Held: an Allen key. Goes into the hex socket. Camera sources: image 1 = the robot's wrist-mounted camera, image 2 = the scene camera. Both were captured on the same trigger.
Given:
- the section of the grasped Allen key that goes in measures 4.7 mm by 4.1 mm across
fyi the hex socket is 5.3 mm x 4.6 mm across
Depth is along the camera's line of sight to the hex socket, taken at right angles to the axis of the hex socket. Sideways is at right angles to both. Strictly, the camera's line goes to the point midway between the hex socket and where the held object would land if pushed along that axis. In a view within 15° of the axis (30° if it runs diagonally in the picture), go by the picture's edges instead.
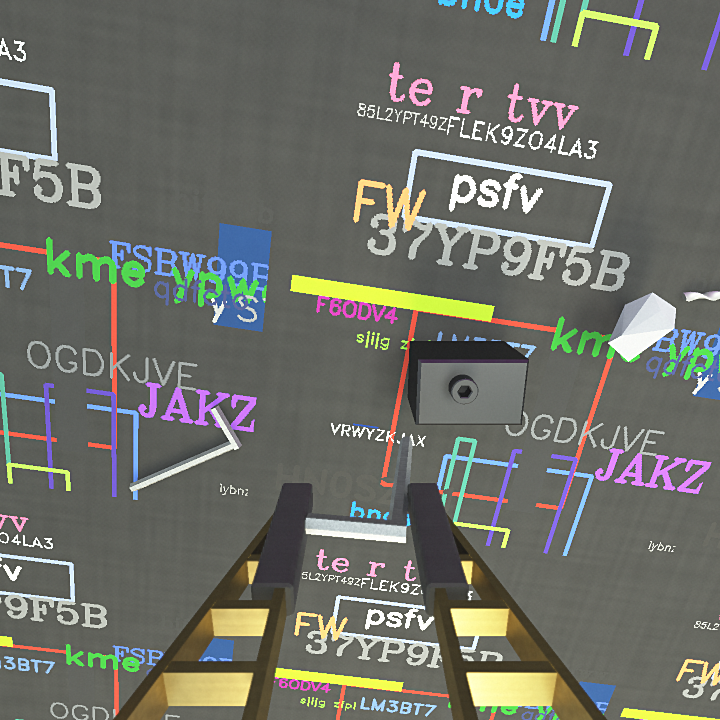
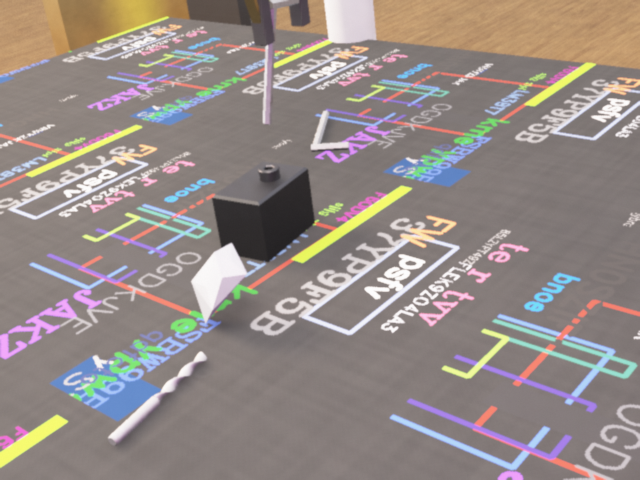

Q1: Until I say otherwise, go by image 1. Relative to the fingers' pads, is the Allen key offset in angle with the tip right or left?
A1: Right

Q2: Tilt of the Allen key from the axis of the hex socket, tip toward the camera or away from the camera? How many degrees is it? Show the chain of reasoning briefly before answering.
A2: Tip at (406, 441)
50 mm back along its center line: (398, 508)
If it were straight, that would be at (426, 530)
The difference has a component of 28.4 px toward the camera
At about 3.37 px/mm, that's 28.4 / 3.37 = 8.4 mm
Its rear end leans asin(8.4 / 50) = 10° that way, so its tip points away from the camera
=> 10 deg away

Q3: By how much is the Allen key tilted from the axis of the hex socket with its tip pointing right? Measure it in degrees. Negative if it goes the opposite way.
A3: 5

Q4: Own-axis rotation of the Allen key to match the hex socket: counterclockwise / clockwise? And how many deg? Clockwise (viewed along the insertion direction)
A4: 0 deg

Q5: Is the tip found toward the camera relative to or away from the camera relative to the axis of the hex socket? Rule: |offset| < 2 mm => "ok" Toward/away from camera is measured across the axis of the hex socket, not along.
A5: Away
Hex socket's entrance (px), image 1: (465, 392)
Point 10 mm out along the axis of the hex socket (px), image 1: (471, 401)
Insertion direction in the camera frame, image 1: [0.00, -0.28, 0.96]
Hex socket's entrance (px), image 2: (268, 167)
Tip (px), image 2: (267, 123)
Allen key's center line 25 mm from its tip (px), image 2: (269, 76)
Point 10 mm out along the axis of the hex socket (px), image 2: (265, 148)
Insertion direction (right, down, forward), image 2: [0.11, 0.88, 0.47]
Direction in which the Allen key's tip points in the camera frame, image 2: [-0.06, 0.91, 0.41]
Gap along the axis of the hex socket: 12.9 mm
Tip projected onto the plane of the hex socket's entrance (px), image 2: (270, 146)
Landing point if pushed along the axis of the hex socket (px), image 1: (403, 426)
